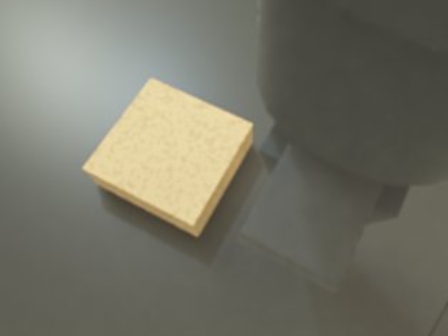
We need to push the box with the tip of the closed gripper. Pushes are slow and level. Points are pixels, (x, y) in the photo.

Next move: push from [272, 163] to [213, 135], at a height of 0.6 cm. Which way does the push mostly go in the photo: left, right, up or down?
left

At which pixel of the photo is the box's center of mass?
[173, 154]

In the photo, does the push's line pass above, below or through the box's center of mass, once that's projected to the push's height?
Above it

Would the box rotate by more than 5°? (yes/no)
yes
